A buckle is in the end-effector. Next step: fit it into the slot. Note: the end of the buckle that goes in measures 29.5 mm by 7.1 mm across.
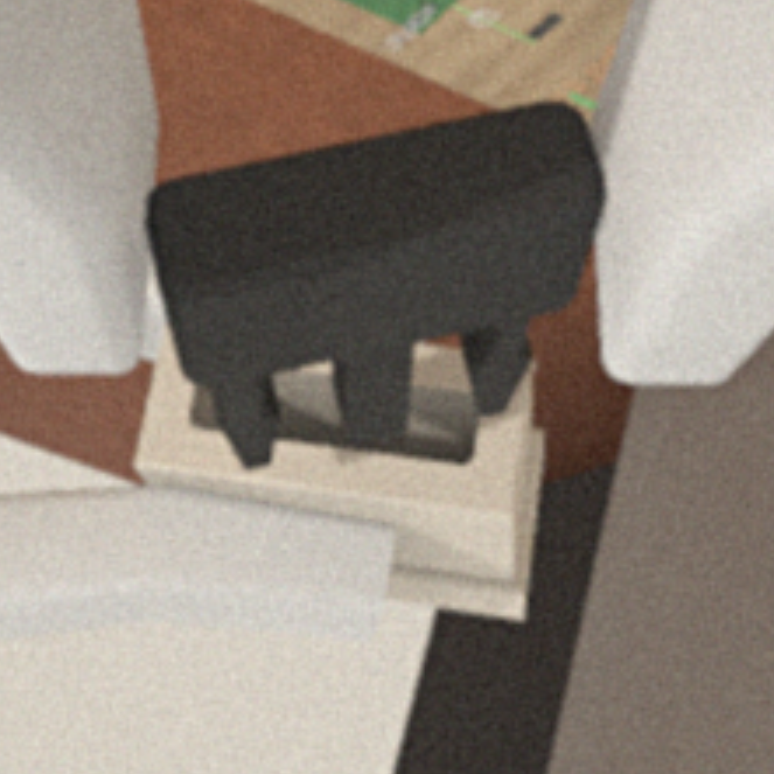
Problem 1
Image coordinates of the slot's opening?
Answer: (333, 410)
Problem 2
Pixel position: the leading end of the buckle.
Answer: (368, 408)
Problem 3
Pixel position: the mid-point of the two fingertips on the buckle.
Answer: (373, 234)
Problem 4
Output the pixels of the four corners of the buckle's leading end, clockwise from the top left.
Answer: (228, 404), (489, 346), (508, 412), (243, 472)
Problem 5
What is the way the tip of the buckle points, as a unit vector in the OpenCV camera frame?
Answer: [0.02, 0.43, 0.90]
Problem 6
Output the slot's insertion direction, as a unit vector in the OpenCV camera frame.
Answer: [0.10, 0.42, 0.90]
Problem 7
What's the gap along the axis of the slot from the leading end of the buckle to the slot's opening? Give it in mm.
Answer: 9.6 mm
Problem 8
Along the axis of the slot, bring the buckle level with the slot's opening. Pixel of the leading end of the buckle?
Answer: (375, 436)
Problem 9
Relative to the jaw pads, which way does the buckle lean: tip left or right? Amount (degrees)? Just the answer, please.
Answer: Right, 1°
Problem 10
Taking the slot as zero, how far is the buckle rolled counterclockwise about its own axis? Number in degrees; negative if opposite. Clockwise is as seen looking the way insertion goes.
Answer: +23
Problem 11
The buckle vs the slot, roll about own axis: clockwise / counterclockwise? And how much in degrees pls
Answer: Counterclockwise, 23°
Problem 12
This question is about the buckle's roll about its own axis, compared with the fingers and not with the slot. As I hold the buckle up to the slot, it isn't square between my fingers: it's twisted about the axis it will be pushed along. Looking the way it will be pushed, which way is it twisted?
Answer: Counterclockwise
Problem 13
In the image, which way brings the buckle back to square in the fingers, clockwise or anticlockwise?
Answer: clockwise
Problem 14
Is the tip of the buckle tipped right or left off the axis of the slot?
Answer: Left
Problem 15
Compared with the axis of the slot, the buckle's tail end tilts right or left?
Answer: Right
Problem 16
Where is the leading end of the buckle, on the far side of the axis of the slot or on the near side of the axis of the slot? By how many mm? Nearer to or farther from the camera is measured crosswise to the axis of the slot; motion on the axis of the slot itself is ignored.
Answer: Near side, 3.9 mm
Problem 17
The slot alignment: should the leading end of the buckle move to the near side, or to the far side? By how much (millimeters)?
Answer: Far side, 3.9 mm
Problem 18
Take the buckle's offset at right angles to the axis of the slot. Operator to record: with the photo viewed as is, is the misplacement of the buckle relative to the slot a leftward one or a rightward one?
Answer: Rightward
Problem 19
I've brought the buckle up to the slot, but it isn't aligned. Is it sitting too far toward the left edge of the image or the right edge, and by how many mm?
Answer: The right edge, 3.4 mm
